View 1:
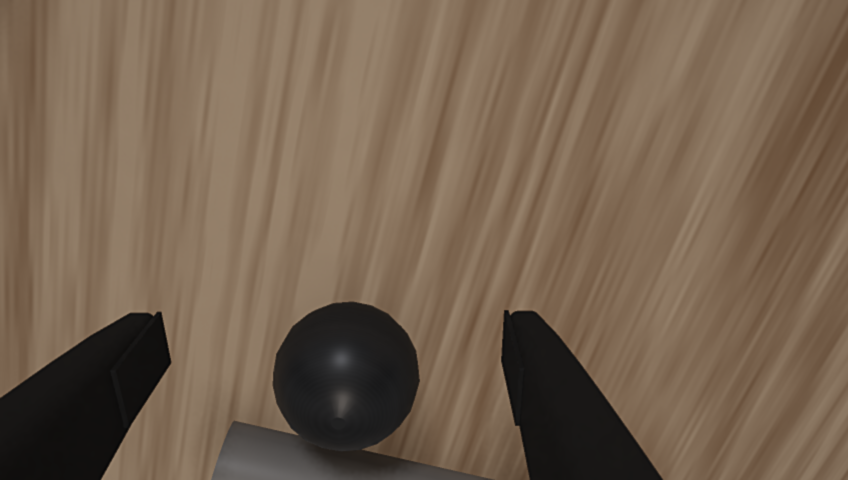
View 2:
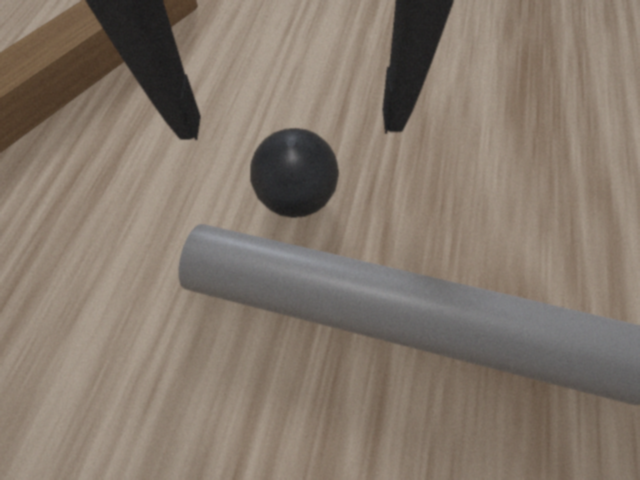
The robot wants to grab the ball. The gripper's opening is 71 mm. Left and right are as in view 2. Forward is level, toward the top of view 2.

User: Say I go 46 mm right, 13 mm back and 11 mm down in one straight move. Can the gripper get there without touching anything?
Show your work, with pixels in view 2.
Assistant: Path of the gripper's tip: (291, 125) to (411, 168)
Height above the table: 26 mm to 15 mm
After 22 mm, a finger hits the ball at (252, 159).
Answer: No.
